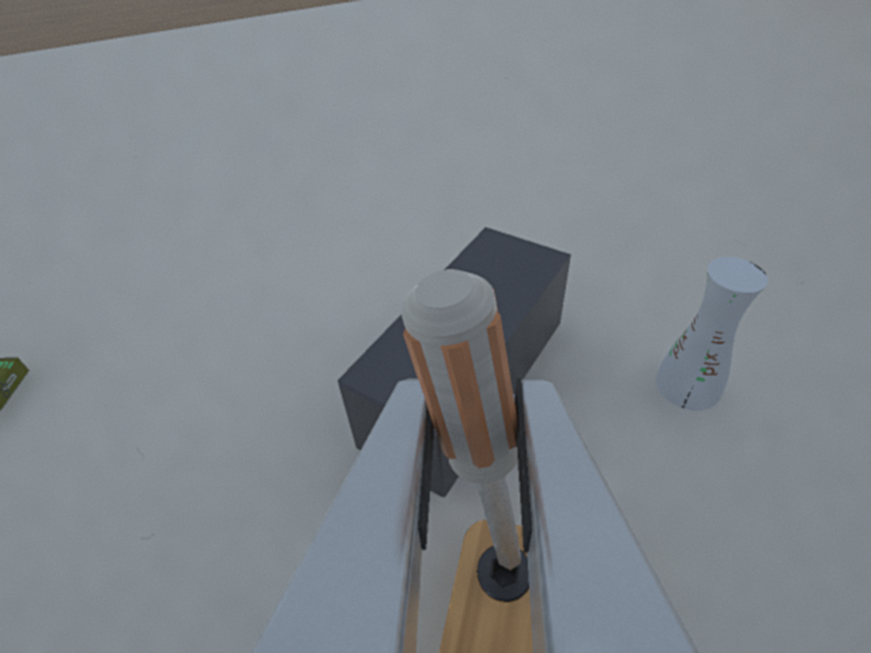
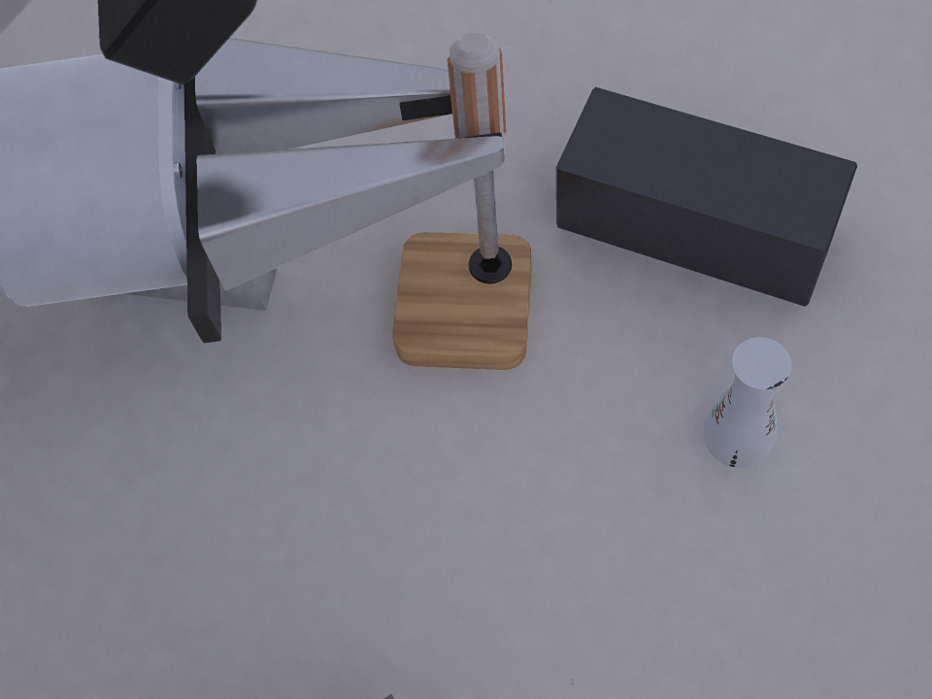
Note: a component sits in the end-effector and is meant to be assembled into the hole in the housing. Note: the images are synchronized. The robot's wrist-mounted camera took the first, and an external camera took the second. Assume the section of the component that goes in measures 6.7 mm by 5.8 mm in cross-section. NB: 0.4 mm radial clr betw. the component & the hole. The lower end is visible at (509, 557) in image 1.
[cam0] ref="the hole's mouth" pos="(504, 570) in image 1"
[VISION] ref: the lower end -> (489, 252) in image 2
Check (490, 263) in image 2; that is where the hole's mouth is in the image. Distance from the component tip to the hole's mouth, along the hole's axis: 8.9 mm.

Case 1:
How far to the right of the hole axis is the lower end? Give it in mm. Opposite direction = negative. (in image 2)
0.2

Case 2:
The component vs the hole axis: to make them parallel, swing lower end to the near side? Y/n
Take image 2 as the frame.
no

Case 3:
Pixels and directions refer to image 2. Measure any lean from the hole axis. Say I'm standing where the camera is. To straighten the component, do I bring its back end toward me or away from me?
Toward

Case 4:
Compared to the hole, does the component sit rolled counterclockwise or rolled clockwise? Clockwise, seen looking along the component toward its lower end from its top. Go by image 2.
counterclockwise

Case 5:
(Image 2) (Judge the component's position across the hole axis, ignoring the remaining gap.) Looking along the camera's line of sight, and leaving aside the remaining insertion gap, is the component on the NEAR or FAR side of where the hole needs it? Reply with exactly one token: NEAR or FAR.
NEAR

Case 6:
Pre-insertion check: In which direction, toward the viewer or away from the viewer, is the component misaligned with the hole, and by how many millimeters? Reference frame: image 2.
Toward the viewer, 1.1 mm

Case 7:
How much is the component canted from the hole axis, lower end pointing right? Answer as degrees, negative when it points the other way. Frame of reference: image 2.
-1.0
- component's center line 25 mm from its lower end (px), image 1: (499, 513)
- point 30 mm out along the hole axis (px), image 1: (509, 523)
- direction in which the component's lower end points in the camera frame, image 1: [0.18, 0.72, 0.66]
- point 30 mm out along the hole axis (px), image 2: (485, 218)
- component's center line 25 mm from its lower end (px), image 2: (485, 206)
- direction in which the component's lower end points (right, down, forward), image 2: [0.06, 0.58, 0.81]
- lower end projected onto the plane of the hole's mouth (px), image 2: (490, 265)
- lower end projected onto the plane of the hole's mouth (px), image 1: (508, 570)
